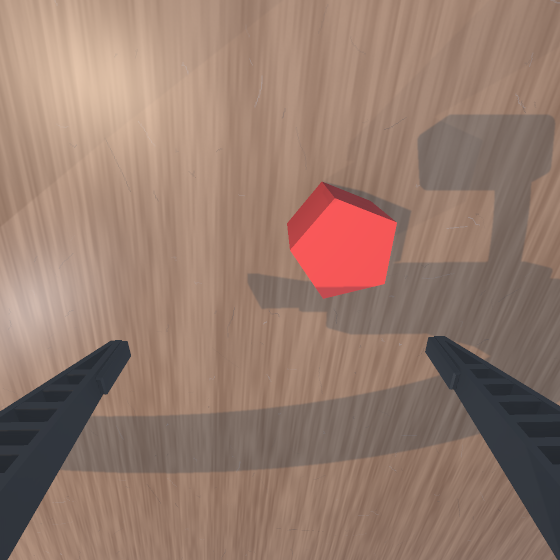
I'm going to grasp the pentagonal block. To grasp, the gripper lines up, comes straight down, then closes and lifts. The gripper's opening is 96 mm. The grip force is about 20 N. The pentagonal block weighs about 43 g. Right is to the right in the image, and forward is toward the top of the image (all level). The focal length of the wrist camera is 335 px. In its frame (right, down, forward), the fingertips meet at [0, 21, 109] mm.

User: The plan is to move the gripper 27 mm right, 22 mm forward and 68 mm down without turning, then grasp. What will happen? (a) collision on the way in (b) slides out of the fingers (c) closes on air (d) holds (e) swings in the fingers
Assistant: d

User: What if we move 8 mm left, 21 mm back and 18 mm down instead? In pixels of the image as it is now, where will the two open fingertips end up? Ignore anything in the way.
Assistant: [137, 365] and [377, 361]

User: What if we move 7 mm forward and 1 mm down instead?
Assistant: [127, 326] and [428, 322]

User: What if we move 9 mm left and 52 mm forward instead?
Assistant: [55, 183] and [426, 179]

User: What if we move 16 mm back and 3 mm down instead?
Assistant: [141, 380] and [414, 376]

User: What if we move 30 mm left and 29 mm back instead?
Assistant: [62, 414] and [329, 411]

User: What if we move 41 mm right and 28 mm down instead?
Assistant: [259, 304] and [498, 301]

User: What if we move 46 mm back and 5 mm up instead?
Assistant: [148, 458] and [408, 454]

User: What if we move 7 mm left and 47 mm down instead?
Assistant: [155, 284] and [368, 282]
